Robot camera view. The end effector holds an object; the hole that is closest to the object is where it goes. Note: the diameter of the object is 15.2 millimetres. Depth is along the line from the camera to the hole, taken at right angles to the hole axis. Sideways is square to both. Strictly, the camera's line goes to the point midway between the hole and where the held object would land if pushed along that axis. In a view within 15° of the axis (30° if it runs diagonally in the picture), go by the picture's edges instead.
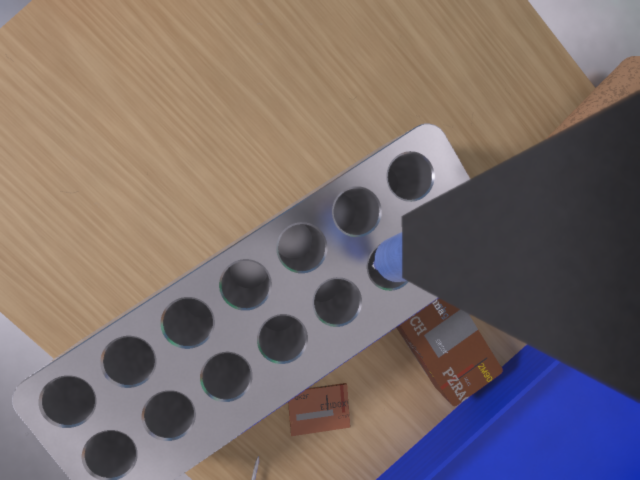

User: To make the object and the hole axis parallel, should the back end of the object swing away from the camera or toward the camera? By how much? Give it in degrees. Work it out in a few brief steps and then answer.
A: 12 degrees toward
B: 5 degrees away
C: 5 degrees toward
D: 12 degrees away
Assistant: Leading end at (374, 265)
30 mm back along its center line: (397, 259)
If it were straight, that would be at (398, 277)
The difference has a component of 7.5 px toward the camera
At about 2.86 px/mm, that's 7.5 / 2.86 = 2.6 mm
Its back end leans asin(2.6 / 30) = 5° that way, so its leading end points away from the camera
Final answer: B

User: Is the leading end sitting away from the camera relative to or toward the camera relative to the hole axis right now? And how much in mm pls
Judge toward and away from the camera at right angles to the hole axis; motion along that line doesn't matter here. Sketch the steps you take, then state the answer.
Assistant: Leading end at (374, 265), hole at (390, 266)
Gap along the axis ≈ 0.3 mm
Pushed straight in, it lands at (374, 265)
Its miss has a component of 15.4 px toward the camera
Scale that way ≈ 2.36 px/mm
Offset = 15.4 / 2.36 = 6.5 mm
Final answer: toward, 6.5 mm

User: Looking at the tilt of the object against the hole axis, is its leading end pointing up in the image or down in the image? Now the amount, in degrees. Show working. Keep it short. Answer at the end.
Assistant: Leading end at (374, 265)
30 mm back along its center line: (397, 259)
If it were straight, that would be at (398, 277)
The difference has a component of 16.0 px up in the image
At about 2.98 px/mm, that's 16.0 / 2.98 = 5.4 mm
Its back end leans asin(5.4 / 30) = 10° that way, so its leading end points down in the image
Final answer: down, 10 degrees

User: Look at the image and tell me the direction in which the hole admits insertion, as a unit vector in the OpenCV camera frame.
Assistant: [-0.14, -0.07, 0.99]
